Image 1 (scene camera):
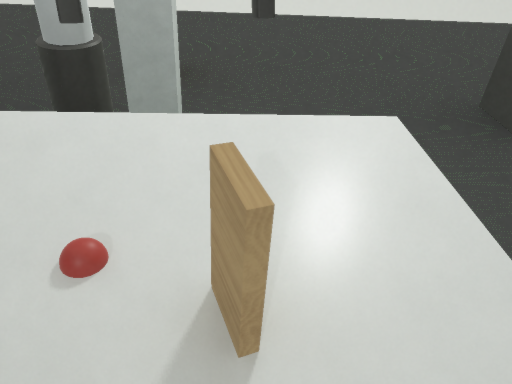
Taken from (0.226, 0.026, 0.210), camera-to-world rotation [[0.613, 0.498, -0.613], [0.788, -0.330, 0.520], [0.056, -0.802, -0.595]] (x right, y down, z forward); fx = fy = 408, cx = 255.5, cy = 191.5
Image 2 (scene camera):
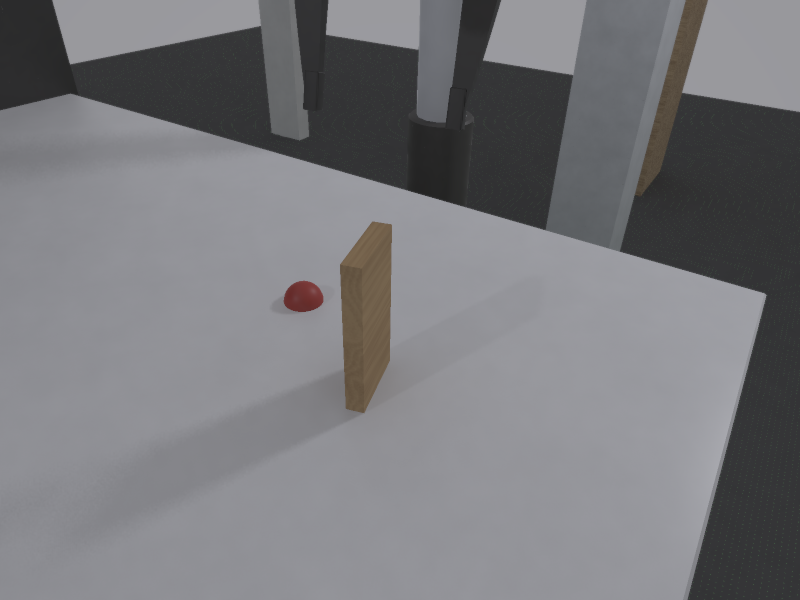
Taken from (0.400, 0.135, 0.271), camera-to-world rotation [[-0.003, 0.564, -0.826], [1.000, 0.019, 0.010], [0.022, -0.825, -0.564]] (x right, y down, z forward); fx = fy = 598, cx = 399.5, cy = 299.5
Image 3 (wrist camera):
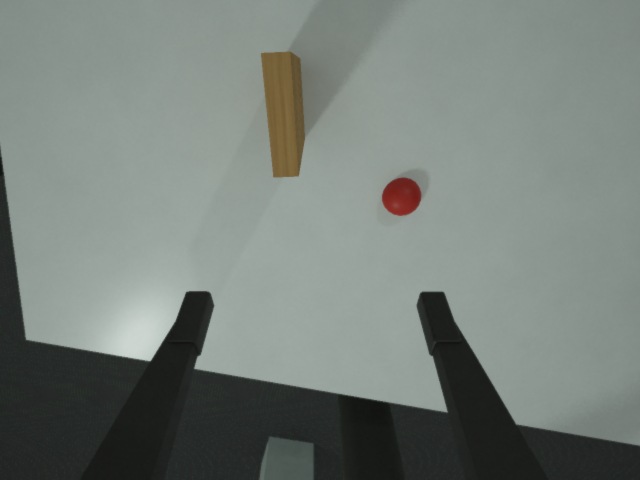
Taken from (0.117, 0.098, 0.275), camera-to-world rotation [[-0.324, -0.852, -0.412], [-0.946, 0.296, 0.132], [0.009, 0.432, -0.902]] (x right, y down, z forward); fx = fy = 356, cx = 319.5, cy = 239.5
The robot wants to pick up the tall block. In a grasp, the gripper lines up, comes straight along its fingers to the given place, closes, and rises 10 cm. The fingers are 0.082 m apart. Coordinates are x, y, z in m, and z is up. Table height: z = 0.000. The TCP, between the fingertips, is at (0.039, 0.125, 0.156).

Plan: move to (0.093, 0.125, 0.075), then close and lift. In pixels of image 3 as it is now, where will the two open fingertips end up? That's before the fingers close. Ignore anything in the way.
(208, 133) and (359, 134)

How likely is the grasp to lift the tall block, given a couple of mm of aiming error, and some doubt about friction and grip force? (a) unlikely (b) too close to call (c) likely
c
